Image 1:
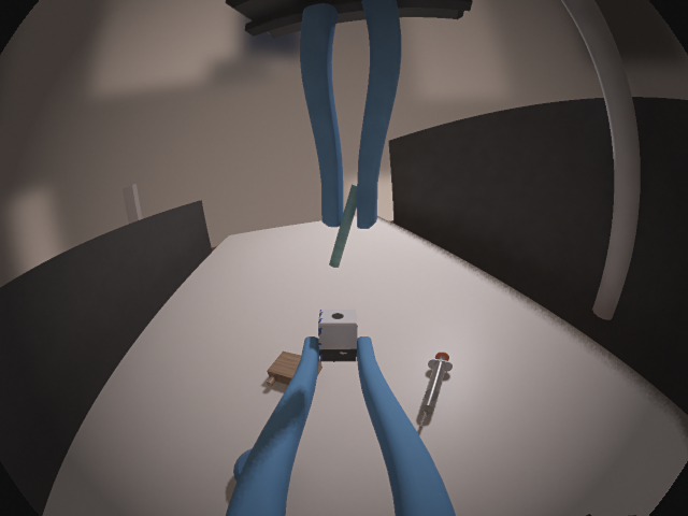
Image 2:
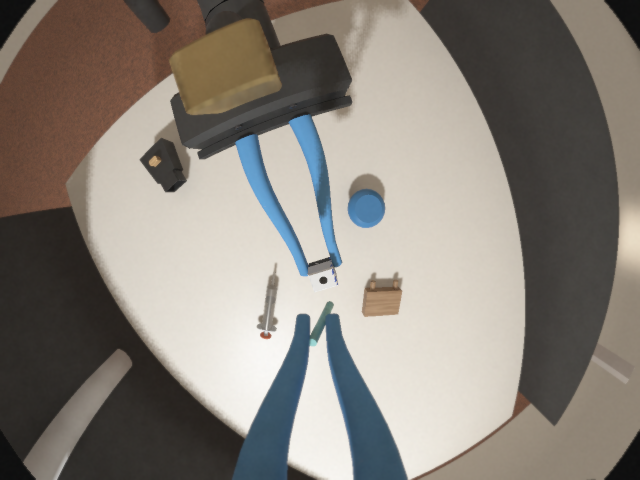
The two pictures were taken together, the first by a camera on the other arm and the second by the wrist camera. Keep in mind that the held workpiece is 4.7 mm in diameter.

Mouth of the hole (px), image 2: [323, 280]
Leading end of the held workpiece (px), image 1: [334, 265]
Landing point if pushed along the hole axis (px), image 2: [328, 287]
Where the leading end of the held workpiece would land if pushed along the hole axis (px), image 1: [334, 309]
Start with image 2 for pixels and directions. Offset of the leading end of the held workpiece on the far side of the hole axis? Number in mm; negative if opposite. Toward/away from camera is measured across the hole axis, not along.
+6
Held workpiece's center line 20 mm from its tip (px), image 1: [346, 223]
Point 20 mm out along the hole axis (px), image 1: [337, 275]
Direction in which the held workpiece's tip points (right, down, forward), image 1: [-0.27, 0.89, 0.37]
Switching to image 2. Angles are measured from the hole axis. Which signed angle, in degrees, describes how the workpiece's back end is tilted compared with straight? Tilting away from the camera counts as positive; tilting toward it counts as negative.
-2°
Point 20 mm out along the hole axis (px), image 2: [324, 294]
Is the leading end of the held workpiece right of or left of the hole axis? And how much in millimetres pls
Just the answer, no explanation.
3 mm right
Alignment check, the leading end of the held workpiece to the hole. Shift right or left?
Left
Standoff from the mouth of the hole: 23 mm
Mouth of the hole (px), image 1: [337, 316]
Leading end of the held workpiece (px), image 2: [330, 304]
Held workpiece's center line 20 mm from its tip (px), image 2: [321, 323]
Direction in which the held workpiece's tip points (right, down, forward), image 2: [0.26, -0.24, 0.93]
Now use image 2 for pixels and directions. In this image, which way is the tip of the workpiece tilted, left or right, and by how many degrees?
Right, 16 degrees
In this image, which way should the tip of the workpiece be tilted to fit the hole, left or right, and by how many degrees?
Left, 16 degrees
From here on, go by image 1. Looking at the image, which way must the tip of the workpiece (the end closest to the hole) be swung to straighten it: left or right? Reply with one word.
right
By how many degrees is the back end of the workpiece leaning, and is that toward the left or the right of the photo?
15°, toward the right.
